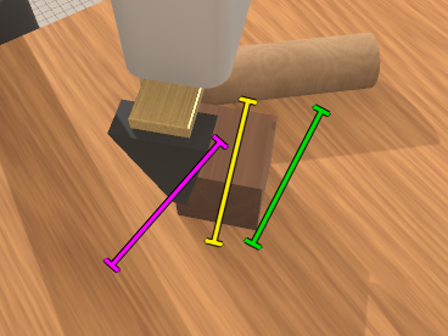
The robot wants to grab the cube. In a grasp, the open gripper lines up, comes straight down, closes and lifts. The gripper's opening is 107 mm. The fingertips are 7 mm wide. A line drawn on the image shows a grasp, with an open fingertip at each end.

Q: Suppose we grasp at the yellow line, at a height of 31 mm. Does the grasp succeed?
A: Yes
